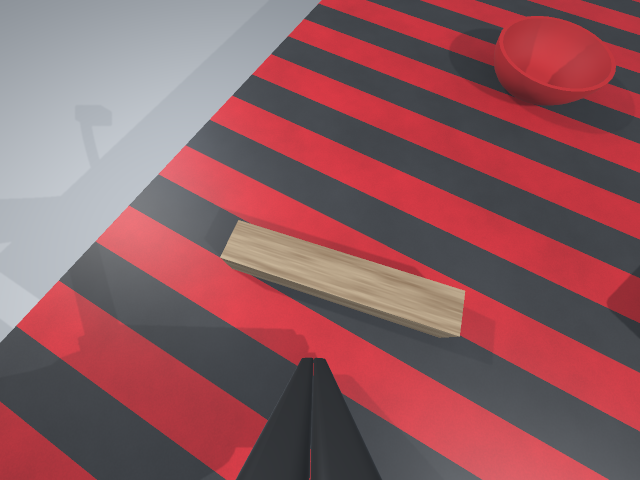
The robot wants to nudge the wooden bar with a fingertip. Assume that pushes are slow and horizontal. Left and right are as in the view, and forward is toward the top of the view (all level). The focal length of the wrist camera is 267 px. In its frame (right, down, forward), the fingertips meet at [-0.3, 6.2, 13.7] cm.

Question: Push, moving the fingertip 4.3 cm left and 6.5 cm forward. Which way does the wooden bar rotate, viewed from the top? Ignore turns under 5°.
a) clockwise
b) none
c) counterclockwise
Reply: a

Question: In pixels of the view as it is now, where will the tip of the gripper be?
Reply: [242, 242]

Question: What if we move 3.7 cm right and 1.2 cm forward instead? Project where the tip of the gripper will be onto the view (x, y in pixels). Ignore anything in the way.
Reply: [383, 335]

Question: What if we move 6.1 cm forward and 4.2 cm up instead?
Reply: [314, 216]

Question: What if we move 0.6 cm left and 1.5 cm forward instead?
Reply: [301, 329]

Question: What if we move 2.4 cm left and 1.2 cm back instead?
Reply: [264, 388]
